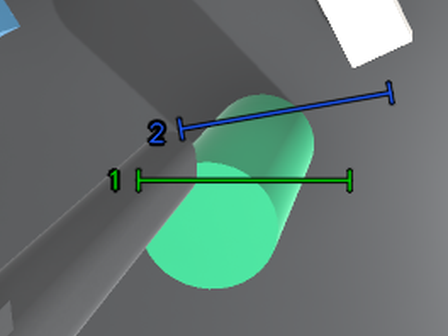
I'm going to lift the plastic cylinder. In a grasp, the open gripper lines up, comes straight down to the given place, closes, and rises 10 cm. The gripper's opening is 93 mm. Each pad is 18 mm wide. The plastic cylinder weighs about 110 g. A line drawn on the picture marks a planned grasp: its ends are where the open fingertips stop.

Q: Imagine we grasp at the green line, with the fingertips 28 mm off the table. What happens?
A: It's held firmly, and lifts cleanly.
